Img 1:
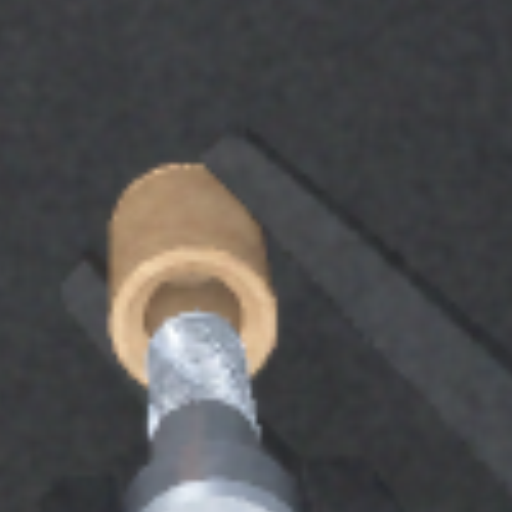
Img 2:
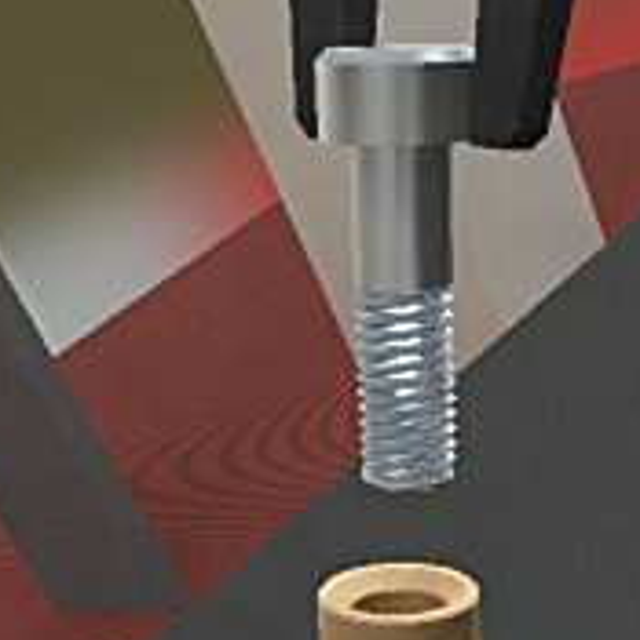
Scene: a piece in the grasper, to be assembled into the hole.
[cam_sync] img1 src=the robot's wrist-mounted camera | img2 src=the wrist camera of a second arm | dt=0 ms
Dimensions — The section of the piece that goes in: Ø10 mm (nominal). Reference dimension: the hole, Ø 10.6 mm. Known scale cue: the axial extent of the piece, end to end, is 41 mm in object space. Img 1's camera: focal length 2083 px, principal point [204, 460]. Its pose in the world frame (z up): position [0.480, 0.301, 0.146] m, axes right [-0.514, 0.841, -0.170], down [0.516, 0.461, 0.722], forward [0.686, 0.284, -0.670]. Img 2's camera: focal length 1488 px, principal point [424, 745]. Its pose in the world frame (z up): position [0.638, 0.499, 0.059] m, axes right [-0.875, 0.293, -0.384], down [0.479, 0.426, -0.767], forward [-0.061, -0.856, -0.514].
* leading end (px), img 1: [196, 354]
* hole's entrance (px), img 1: [194, 326]
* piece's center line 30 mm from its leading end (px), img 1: [209, 503]
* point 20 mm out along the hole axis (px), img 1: [202, 413]
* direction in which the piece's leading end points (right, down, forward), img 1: [-0.04, -0.47, 0.88]
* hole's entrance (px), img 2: [398, 590]
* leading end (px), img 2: [408, 478]
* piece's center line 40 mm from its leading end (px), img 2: [398, 59]
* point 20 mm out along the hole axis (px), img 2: [393, 405]
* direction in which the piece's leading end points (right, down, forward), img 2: [0.02, 0.89, 0.45]
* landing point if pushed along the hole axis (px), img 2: [410, 583]
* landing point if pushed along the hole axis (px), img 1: [191, 306]
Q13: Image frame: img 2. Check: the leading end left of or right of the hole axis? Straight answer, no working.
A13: right
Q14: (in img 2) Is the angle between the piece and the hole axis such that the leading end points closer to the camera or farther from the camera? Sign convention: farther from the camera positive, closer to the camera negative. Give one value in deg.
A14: 0
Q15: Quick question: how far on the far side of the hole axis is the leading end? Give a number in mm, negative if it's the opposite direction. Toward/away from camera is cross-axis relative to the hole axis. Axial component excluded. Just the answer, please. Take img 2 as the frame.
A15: 2
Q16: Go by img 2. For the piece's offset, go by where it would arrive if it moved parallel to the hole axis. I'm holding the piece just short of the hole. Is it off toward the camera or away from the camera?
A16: It's off away from the camera.
